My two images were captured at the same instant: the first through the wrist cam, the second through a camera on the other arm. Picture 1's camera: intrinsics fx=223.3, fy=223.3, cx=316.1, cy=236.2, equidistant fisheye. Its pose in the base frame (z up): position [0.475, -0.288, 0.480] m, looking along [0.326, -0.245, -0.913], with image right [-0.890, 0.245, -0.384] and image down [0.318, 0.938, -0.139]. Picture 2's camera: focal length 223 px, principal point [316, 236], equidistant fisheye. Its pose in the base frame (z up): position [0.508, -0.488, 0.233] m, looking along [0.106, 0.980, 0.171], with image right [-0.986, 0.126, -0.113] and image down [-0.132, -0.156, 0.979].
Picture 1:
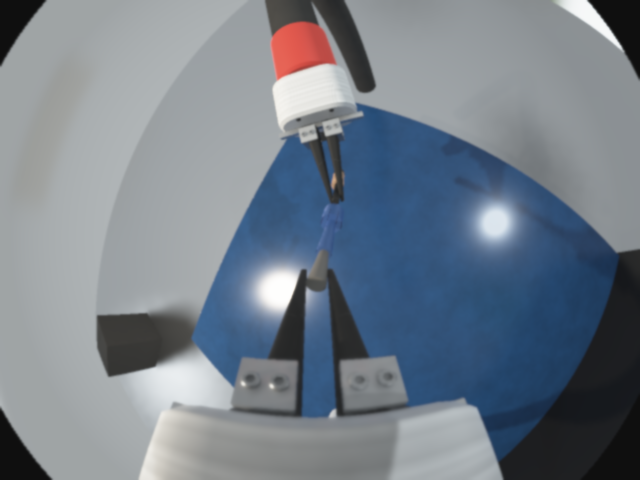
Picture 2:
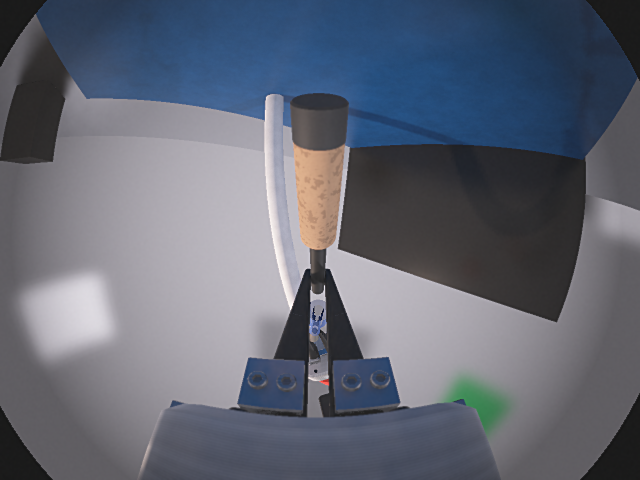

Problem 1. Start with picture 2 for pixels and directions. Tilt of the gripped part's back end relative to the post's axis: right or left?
left
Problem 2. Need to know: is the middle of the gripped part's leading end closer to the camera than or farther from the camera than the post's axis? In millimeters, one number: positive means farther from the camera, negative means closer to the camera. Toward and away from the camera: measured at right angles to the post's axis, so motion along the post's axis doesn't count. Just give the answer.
-2.2
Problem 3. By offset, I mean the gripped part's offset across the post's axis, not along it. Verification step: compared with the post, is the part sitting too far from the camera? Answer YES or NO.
NO
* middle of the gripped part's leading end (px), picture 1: [334, 212]
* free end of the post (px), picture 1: [335, 201]
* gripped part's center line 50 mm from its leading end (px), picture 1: [325, 246]
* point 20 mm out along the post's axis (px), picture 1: [334, 209]
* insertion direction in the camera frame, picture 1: [0.12, -0.52, 0.85]
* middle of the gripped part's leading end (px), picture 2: [318, 310]
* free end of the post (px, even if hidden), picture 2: [317, 289]
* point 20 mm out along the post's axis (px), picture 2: [317, 301]
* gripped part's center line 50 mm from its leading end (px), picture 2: [315, 328]
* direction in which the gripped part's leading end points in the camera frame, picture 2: [0.05, -0.63, -0.78]
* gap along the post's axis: 29.8 mm
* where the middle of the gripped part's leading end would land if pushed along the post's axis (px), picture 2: [318, 292]
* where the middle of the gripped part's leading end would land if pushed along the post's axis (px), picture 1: [335, 199]
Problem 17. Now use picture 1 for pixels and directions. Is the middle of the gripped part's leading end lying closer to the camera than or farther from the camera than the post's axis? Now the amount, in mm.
closer, 2.3 mm
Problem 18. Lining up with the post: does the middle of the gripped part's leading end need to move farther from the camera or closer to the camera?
farther
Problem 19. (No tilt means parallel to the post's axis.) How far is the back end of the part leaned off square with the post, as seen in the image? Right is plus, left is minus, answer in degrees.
-3°
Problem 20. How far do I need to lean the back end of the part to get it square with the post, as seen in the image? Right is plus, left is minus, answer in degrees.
3°
